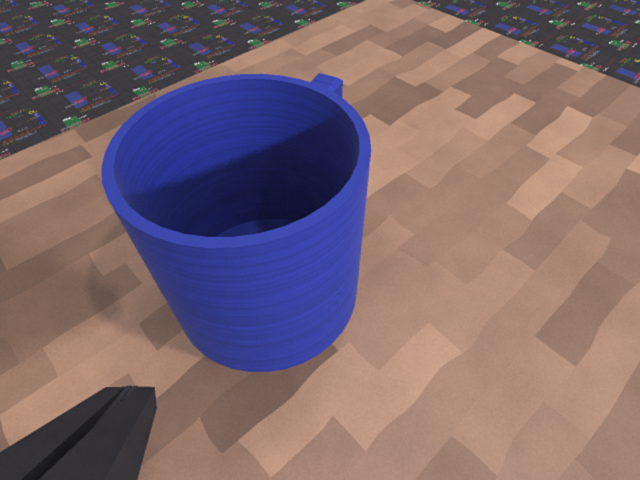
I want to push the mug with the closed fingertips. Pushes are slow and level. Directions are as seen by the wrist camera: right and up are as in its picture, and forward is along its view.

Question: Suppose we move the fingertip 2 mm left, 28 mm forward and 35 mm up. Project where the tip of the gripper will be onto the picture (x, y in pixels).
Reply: (164, 268)

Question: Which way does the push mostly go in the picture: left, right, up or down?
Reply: up

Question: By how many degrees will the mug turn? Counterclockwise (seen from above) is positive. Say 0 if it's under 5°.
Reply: -10

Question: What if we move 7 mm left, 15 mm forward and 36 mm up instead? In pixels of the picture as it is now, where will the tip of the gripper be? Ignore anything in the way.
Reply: (132, 266)

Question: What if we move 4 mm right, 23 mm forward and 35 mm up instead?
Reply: (173, 269)

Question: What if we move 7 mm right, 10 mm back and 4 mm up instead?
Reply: (142, 392)

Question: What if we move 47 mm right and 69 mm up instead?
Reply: (293, 157)

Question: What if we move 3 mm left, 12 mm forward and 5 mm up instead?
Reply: (141, 365)

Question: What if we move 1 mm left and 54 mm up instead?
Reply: (128, 211)

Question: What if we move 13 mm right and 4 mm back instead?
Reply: (175, 398)
